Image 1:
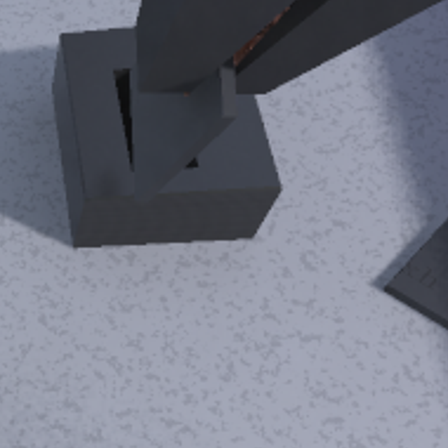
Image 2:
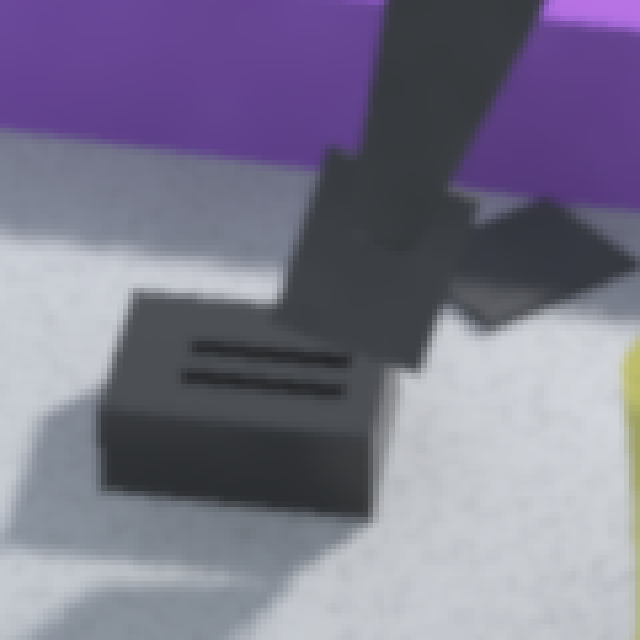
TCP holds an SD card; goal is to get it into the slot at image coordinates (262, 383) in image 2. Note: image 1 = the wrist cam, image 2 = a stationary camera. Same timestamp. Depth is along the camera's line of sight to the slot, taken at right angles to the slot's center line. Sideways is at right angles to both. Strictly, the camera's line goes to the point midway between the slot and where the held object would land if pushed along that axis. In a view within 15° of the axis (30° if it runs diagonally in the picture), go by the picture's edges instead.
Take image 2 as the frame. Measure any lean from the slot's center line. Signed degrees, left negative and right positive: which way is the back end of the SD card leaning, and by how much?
+17°

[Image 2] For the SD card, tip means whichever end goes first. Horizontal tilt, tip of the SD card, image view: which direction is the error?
Left

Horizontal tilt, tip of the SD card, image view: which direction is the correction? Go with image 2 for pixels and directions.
Right

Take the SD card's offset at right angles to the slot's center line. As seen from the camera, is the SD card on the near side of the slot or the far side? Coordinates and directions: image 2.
near

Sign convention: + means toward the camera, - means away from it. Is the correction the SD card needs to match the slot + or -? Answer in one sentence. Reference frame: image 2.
The correction is -.

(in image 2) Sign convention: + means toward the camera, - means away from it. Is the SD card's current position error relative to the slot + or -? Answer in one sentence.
The error is +.

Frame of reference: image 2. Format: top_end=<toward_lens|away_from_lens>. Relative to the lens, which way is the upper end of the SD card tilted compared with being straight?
top_end=away_from_lens

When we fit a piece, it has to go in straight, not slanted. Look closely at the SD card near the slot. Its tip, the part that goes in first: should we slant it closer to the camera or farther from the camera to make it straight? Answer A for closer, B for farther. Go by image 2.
B

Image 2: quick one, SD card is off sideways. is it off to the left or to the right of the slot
to the right

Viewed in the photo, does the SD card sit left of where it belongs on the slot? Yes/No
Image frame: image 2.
No
